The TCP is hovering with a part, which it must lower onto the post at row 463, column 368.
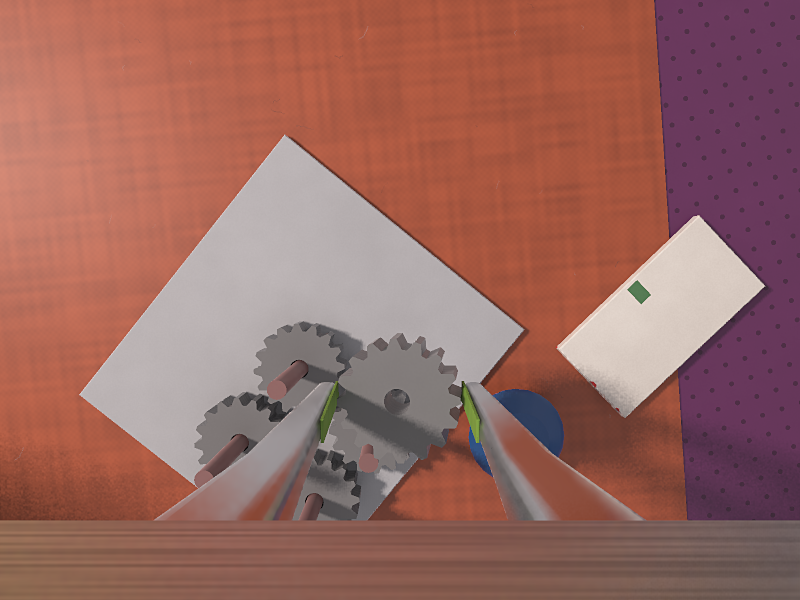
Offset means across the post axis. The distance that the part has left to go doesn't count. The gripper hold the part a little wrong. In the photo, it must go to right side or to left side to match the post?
Left side
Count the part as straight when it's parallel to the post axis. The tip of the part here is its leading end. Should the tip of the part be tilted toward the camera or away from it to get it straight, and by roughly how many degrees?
Away from the camera, 3°
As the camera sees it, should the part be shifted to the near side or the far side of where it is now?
the far side
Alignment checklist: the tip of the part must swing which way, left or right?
left
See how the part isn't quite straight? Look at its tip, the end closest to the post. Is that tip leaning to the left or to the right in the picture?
Right
